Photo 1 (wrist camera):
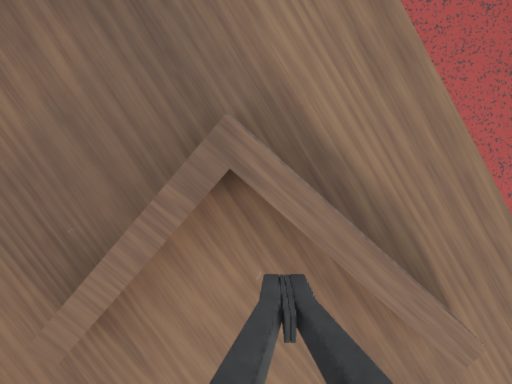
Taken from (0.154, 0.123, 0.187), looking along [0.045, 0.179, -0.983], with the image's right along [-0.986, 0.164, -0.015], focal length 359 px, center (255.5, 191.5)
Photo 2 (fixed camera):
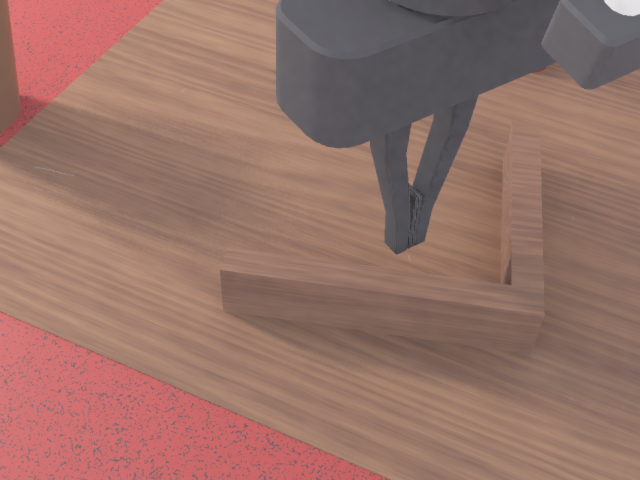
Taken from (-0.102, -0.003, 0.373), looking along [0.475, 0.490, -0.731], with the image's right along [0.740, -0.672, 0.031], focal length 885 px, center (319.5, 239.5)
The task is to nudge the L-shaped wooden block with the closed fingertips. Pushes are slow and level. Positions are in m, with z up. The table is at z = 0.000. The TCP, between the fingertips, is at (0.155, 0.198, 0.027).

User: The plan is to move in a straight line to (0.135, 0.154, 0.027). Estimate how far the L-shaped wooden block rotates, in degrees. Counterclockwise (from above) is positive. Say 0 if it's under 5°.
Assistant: 14

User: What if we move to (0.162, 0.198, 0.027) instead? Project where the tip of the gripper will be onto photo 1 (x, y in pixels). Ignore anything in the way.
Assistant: (270, 287)

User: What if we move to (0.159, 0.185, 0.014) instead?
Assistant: (272, 250)
